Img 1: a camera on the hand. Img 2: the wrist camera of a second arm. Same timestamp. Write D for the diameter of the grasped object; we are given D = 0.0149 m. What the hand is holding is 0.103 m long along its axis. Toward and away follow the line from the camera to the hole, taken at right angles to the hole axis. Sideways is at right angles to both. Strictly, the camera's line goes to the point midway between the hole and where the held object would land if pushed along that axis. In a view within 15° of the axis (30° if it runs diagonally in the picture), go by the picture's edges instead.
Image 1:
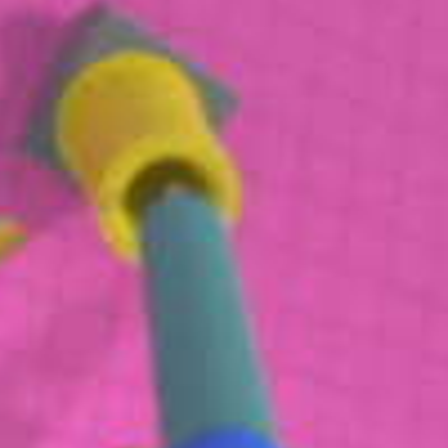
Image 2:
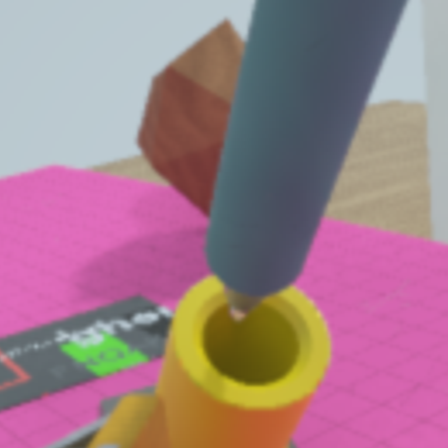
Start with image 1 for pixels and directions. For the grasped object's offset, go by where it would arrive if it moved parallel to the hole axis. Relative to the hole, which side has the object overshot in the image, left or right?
Right

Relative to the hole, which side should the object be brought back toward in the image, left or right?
Left

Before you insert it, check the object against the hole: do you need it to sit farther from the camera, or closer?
Farther

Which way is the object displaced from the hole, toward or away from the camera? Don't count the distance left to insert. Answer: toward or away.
toward

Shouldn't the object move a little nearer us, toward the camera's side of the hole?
No

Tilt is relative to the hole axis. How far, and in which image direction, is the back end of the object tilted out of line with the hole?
7° to the left
